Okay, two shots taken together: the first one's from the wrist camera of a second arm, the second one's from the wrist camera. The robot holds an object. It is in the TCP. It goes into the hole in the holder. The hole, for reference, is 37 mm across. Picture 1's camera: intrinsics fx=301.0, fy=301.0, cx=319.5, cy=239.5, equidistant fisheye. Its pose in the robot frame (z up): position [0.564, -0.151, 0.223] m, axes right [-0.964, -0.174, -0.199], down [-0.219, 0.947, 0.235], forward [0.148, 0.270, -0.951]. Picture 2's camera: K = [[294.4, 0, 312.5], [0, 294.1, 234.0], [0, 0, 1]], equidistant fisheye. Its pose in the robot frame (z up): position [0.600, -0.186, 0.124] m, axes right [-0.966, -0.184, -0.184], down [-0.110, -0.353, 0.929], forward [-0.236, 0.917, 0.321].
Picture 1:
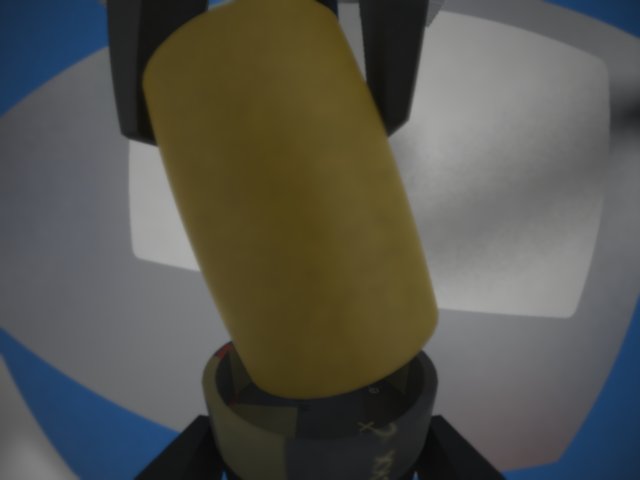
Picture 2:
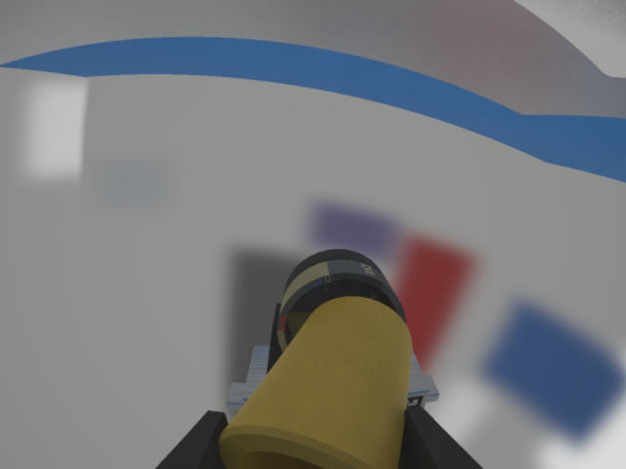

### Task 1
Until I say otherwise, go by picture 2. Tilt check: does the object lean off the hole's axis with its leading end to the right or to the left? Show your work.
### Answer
Leading end at (356, 345)
30 mm back along its center line: (327, 419)
If it were straight, that would be at (374, 421)
The difference has a component of 45.6 px to the left
At about 4.65 px/mm, that's 45.6 / 4.65 = 9.8 mm
Its back end leans asin(9.8 / 30) = 19° that way, so its leading end points to the right
So: Right
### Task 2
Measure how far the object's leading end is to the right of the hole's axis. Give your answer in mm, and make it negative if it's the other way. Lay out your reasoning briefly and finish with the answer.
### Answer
Leading end at (356, 345), hole at (342, 333)
Gap along the axis ≈ 7.0 mm
Pushed straight in, it lands at (353, 333)
Its miss has a component of 10.4 px to the right
Scale that way ≈ 3.15 px/mm
Offset = 10.4 / 3.15 = 3.3 mm
So: 3.3
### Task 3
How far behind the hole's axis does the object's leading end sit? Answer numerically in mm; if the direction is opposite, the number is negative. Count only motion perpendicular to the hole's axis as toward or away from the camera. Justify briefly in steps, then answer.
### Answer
Picture 2: leading end at (356, 345), hole at (342, 333)
Picture 1: leading end at (340, 332), hole at (319, 366)
Let g be the gap along the axis, d the offset away from picture 2's camera, and s the offset to the right in picture 2
s ≈ 3.3 mm
In picture 2 it looks 4.6 mm out along the axis: 0.55 g + 0.83 d - 0.03 s = 4.6
In picture 1 it looks 5.8 mm out along the axis: 0.84 g - 0.52 d + 0.11 s = 5.8
Solving: g = 7.1 mm, d = 1.0 mm
So: 1.0
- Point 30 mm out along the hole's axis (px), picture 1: (319, 192)
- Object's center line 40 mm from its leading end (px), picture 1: (256, 100)
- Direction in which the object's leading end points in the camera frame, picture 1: [0.33, 0.93, 0.14]
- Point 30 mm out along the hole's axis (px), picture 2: (354, 400)
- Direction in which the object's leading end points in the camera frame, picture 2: [0.33, -0.23, 0.92]
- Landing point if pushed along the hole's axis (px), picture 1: (339, 366)
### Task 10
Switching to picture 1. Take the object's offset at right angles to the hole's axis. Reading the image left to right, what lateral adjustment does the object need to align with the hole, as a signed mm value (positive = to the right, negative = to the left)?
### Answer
-3.4 mm
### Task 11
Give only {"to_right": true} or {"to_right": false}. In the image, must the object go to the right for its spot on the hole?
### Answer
{"to_right": false}
